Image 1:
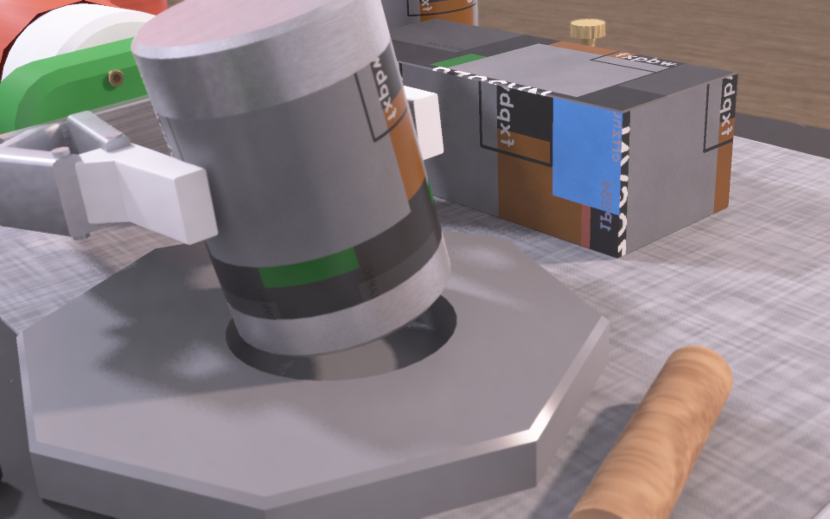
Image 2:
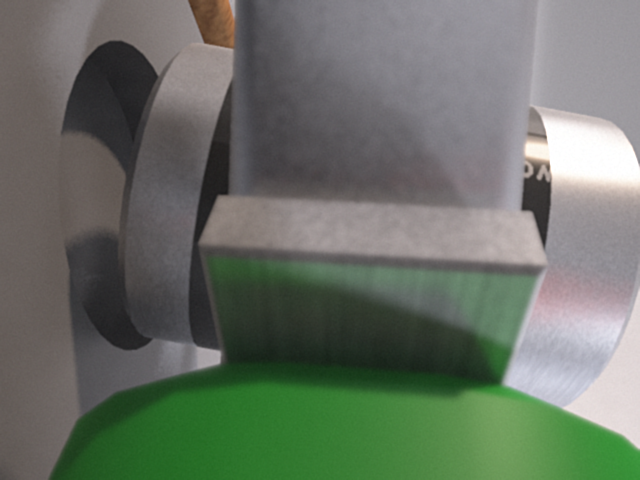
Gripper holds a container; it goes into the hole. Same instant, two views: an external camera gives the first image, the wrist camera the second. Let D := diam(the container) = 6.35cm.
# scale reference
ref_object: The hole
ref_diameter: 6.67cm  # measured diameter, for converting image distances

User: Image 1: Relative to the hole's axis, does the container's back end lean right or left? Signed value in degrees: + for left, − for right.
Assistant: 12
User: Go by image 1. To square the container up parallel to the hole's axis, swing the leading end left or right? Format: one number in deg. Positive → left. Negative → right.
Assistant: 12
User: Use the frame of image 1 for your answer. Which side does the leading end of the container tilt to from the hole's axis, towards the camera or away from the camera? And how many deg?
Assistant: 3° away
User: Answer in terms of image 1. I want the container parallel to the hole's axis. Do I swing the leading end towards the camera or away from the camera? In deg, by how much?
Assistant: 3° towards
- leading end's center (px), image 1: (344, 296)
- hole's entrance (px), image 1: (341, 323)
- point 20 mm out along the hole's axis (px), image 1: (336, 259)
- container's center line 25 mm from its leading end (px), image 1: (320, 220)
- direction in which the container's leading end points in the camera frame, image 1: [0.24, 0.86, 0.46]
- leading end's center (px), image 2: (172, 191)
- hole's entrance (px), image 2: (140, 198)
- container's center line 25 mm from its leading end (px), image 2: (284, 212)
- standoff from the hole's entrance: 7.9 mm
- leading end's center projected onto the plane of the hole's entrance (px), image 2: (137, 192)
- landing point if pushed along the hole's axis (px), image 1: (346, 321)
